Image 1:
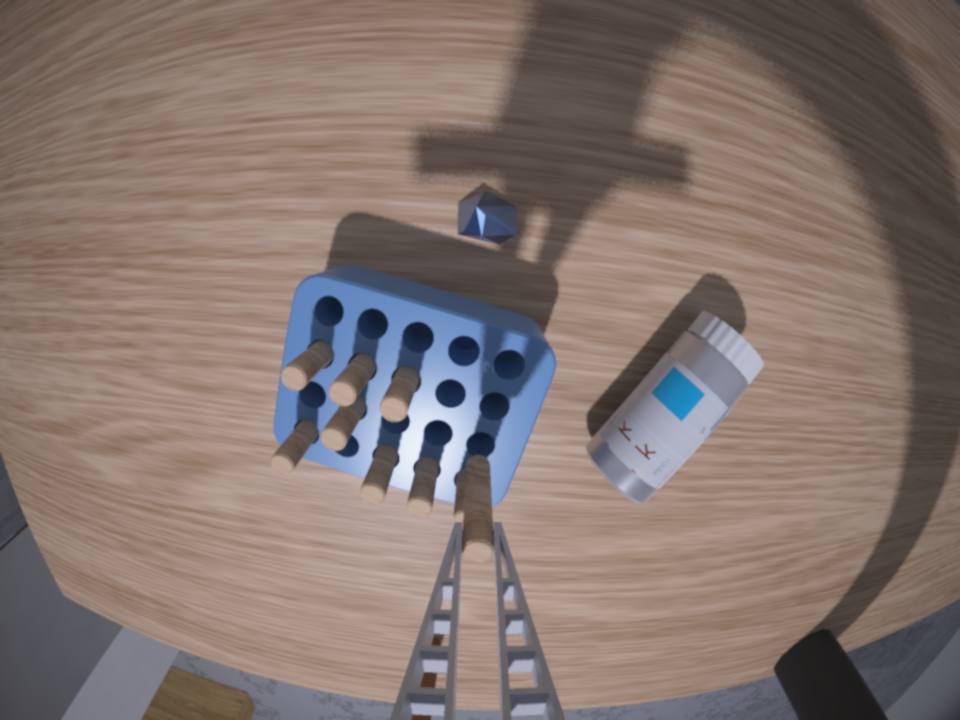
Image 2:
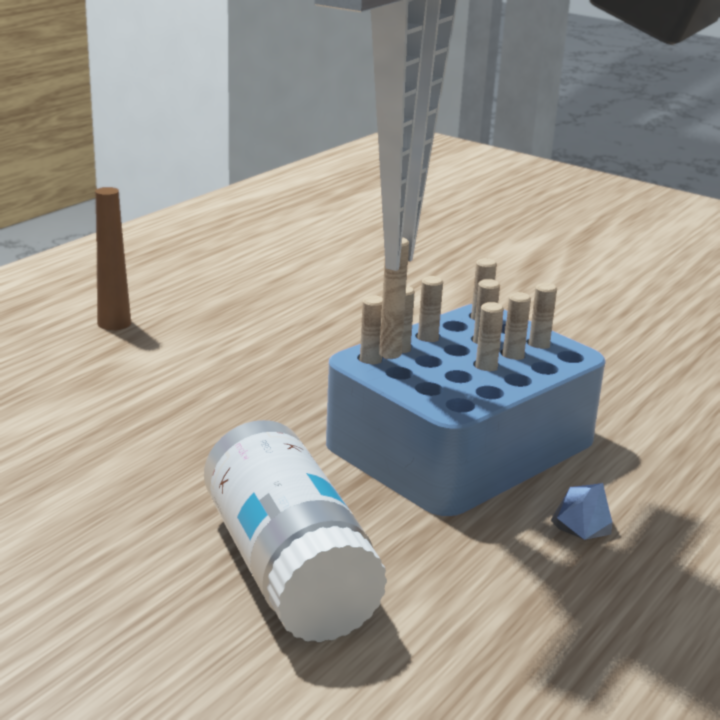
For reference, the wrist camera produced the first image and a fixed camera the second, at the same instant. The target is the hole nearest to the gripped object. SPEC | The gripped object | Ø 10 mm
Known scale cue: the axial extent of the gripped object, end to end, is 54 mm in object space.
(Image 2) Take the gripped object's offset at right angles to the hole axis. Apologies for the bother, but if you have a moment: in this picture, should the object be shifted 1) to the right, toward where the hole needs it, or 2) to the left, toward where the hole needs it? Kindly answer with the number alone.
1

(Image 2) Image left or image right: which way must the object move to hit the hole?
Image right

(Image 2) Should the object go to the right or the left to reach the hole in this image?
The right

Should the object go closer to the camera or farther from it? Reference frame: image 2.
Closer
